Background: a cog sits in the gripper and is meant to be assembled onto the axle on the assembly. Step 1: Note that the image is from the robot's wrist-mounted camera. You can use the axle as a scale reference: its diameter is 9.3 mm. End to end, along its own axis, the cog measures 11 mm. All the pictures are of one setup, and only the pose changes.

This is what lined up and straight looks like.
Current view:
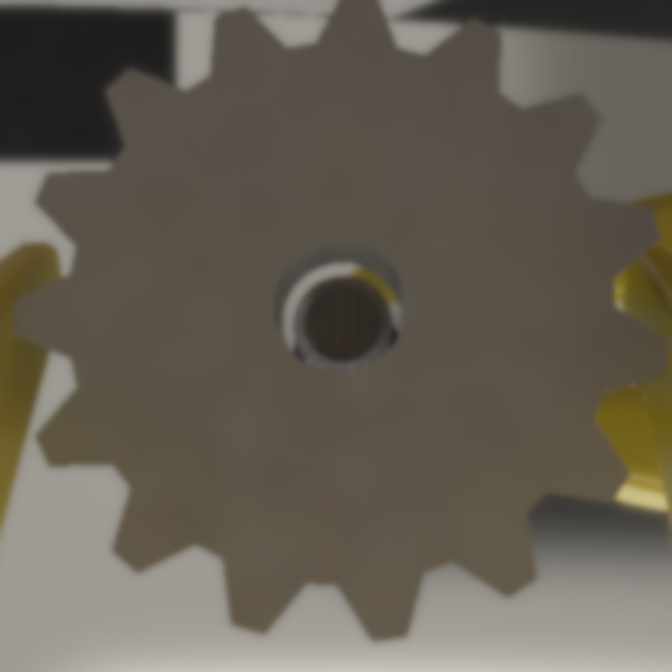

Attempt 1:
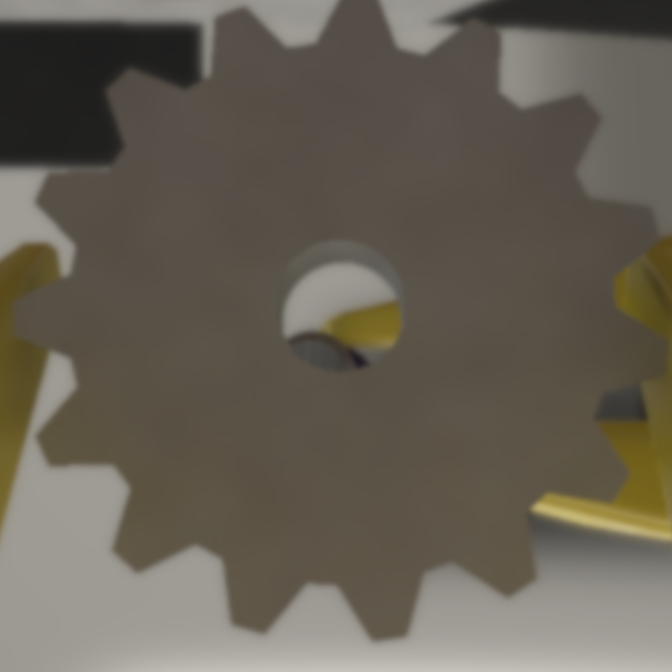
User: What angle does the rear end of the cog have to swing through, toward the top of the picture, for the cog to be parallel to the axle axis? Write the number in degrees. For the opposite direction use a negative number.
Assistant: 0.1

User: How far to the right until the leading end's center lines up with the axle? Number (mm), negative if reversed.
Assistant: -4.1
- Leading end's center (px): [342, 321]

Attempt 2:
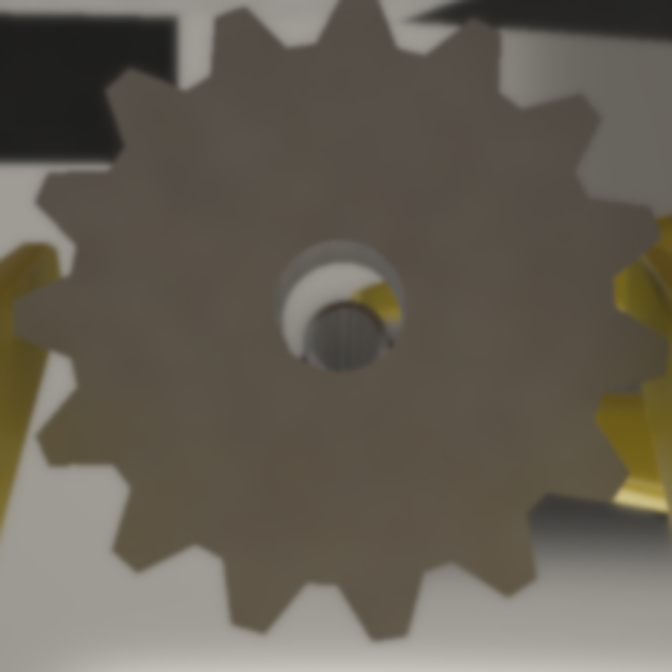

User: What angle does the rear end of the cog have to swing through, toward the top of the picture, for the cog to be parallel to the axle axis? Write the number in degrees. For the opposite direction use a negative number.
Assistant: 0.0

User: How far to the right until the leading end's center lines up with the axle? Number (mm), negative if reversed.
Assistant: 0.0
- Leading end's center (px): [342, 321]

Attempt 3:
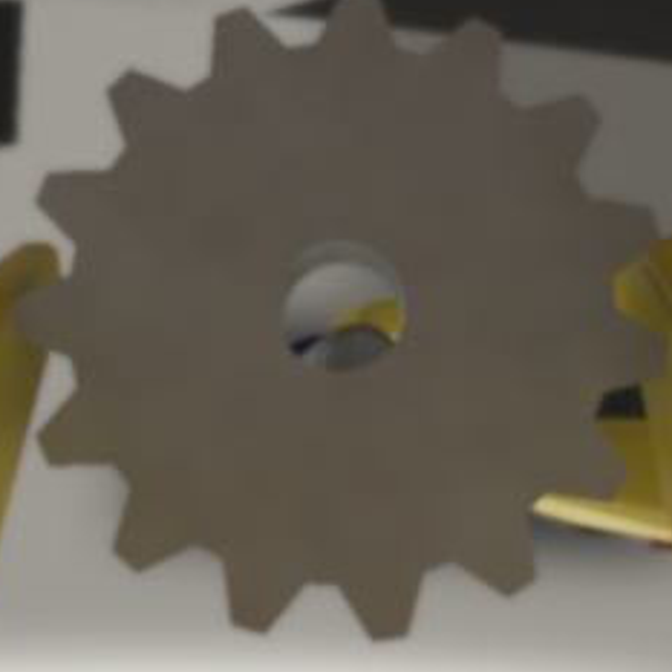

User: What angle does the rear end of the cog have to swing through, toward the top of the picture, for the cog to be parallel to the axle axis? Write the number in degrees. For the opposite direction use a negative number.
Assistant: -0.4

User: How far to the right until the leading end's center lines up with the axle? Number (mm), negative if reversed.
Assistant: 3.3
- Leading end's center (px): [342, 321]

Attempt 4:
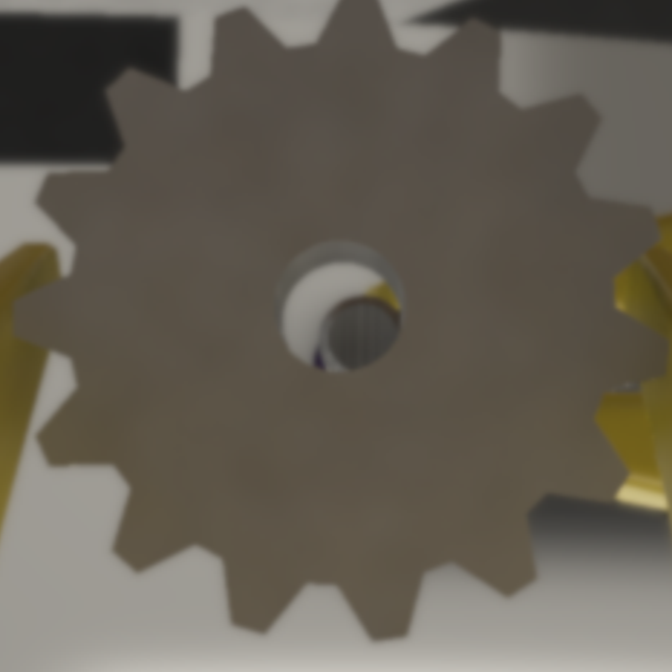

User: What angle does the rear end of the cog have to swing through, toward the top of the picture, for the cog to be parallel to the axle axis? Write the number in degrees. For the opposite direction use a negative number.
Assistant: 0.1

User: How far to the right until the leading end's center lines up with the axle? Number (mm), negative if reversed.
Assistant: 1.8
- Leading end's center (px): [342, 321]

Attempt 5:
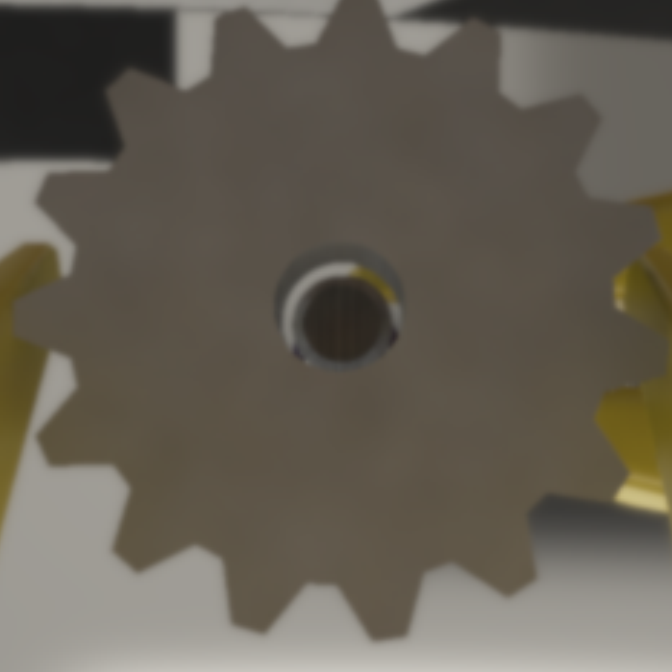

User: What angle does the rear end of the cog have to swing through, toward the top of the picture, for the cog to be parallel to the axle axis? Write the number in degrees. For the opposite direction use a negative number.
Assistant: 0.0

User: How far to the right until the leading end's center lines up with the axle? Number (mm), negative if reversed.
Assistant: 0.0
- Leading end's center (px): [342, 321]

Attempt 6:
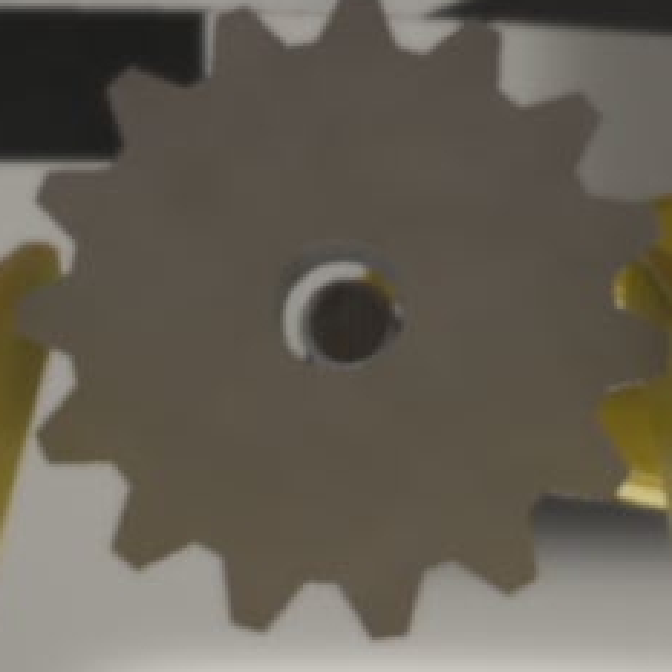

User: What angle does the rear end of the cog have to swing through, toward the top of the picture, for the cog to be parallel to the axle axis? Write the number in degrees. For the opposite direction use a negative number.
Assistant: -0.7

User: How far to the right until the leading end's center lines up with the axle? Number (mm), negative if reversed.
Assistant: 0.4
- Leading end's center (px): [342, 321]

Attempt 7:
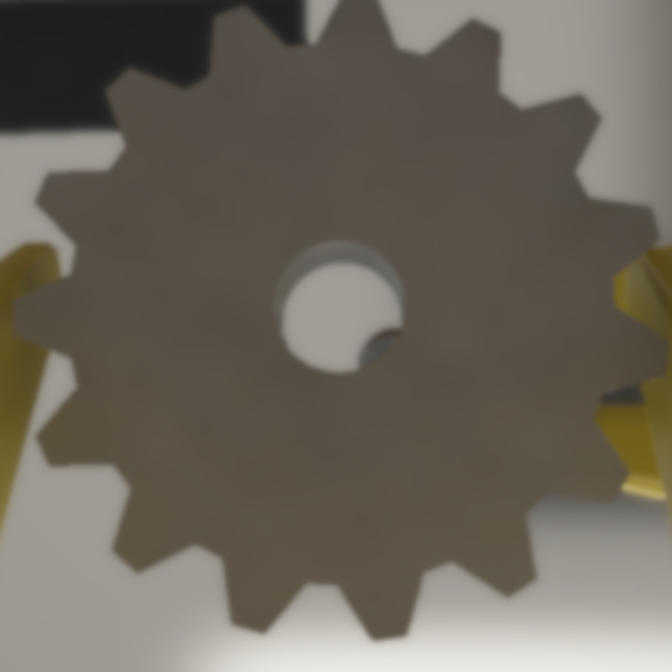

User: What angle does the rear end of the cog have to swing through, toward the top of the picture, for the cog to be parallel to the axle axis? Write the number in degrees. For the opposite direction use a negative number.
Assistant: -2.1

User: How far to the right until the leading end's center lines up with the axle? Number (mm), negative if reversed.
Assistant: 1.6
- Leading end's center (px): [342, 321]
